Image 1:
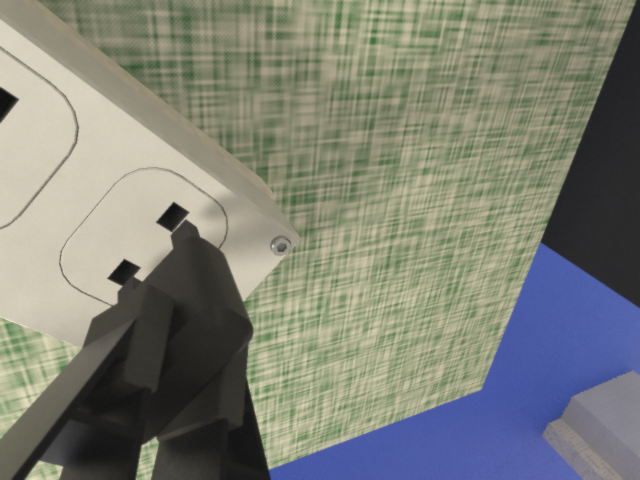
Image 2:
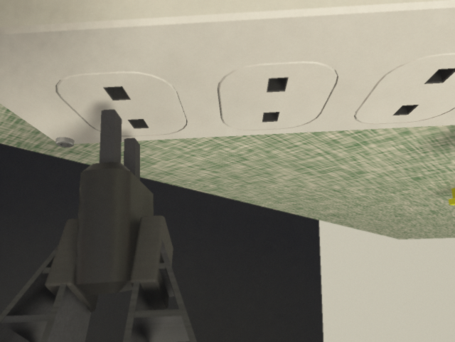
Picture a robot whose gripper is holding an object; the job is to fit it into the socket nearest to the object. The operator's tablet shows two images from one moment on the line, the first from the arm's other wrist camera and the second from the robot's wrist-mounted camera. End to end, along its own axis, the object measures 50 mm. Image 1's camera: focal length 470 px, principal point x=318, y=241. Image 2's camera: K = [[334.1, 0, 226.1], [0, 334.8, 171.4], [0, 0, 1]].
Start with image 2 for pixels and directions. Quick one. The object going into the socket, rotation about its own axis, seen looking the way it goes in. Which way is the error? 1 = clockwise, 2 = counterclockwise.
1

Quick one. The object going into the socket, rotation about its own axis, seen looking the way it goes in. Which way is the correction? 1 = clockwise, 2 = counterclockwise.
2

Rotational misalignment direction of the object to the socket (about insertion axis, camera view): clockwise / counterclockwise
clockwise

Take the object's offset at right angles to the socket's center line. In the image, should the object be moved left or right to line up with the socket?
Right

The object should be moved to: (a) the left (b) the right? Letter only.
b

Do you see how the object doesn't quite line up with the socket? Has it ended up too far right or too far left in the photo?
It's ended up too far left.

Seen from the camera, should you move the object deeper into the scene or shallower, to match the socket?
Shallower

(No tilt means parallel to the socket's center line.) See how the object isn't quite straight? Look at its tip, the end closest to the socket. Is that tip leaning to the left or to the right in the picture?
Left

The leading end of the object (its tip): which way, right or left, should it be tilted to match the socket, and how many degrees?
Right, 2°
